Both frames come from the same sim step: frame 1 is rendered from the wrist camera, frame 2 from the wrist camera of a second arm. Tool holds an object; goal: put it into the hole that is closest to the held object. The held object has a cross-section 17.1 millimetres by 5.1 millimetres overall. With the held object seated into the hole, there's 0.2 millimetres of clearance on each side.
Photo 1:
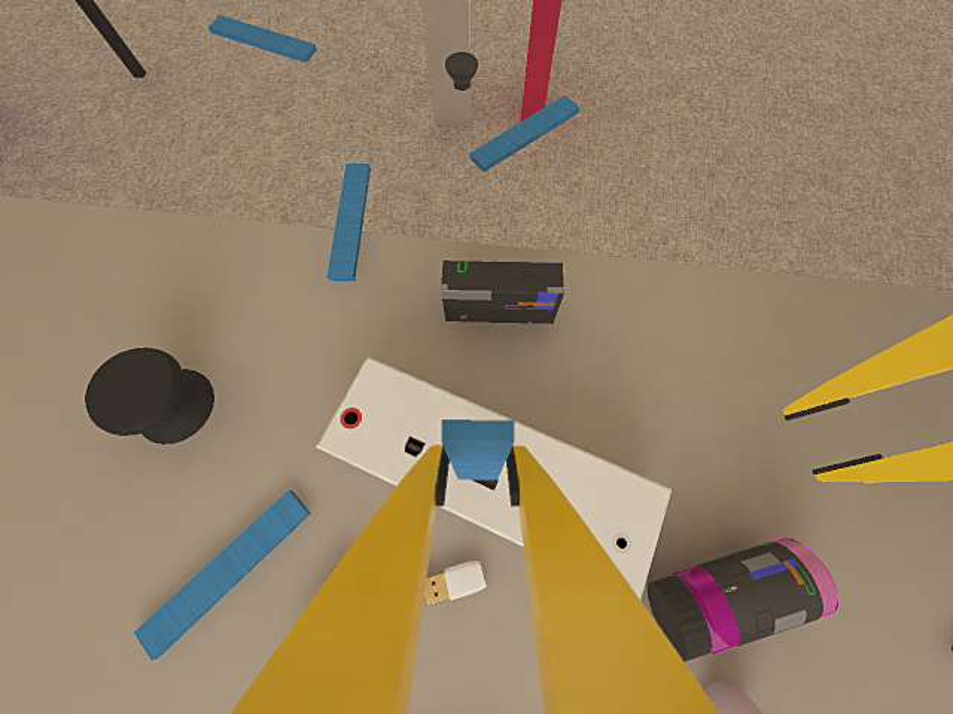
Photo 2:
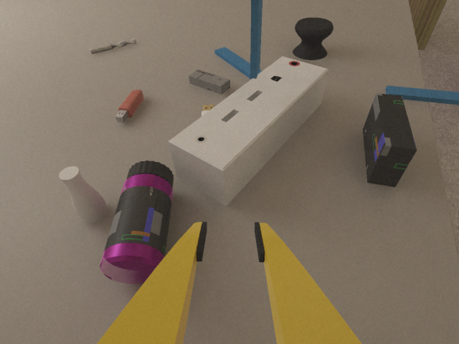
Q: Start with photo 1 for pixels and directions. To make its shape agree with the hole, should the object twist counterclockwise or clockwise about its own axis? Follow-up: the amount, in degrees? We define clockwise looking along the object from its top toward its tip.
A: Clockwise, 24 deg

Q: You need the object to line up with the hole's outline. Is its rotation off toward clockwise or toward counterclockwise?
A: It's off toward counterclockwise.

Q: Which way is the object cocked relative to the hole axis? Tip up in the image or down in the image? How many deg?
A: 0 deg
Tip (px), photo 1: [477, 473]
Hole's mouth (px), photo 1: [479, 477]
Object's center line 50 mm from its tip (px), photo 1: [477, 457]
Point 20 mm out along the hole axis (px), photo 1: [480, 473]
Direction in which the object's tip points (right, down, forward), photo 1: [0.00, 0.35, 0.94]
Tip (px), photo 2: [255, 73]
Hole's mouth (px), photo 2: [254, 95]
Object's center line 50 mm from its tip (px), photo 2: [256, 7]
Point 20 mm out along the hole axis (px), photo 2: [255, 74]
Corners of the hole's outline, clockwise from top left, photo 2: [246, 99], [257, 90], [263, 92], [251, 101]
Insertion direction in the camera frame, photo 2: [0.04, 0.70, 0.72]
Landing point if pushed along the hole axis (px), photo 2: [254, 95]
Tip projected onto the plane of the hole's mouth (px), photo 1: [477, 478]
